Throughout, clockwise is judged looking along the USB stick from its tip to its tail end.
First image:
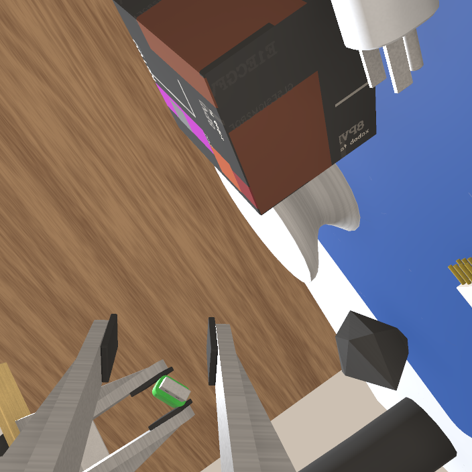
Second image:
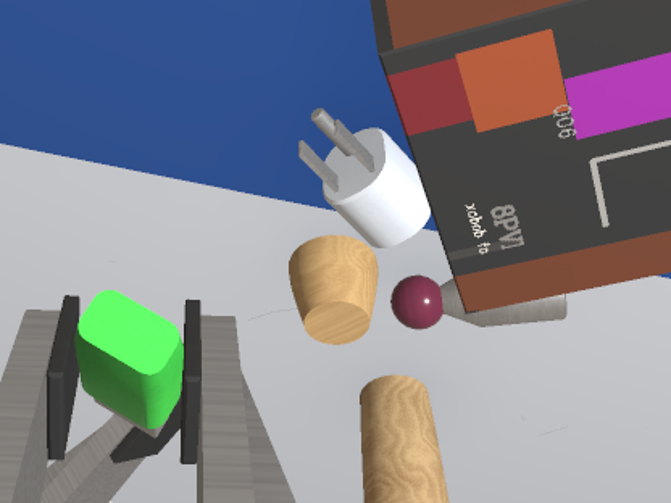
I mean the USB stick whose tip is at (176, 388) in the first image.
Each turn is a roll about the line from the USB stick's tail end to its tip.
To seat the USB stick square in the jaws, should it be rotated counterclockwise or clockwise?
Clockwise
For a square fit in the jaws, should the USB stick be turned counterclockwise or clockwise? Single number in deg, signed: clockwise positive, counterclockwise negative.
29
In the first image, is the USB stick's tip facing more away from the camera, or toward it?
Toward
